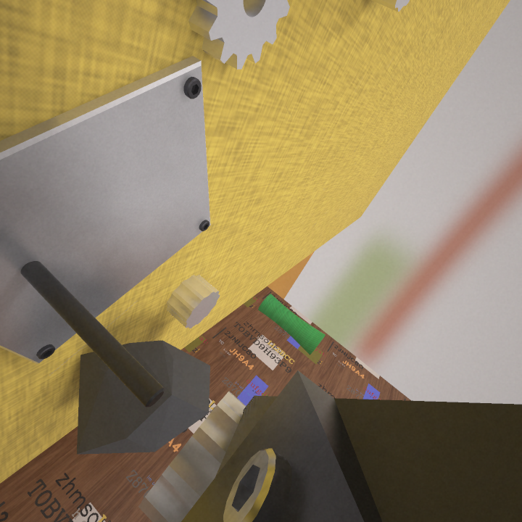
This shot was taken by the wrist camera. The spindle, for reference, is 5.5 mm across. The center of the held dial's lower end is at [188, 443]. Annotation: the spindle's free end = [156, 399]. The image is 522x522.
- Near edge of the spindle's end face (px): [155, 397]
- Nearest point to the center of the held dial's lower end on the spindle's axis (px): [191, 435]
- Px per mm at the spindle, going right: 4.8
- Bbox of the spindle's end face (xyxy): [148, 391, 163, 406]
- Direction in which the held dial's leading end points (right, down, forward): [-0.78, -0.60, 0.19]
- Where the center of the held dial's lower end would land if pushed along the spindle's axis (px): [154, 407]
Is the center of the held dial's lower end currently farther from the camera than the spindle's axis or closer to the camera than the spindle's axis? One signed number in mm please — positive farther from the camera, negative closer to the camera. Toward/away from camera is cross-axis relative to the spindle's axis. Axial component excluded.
5.7
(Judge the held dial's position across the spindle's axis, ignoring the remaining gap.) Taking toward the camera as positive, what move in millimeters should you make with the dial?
5.7 mm
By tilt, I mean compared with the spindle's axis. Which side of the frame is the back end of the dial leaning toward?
Right
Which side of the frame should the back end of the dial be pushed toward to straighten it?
Left
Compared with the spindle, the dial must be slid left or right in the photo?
Right
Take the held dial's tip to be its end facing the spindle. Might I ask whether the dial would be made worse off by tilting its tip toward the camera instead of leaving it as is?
Yes
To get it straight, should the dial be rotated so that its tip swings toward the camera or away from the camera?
Away from the camera
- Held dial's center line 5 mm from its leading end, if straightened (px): [203, 458]
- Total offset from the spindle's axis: 5.9 mm
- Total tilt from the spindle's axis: 3.9°
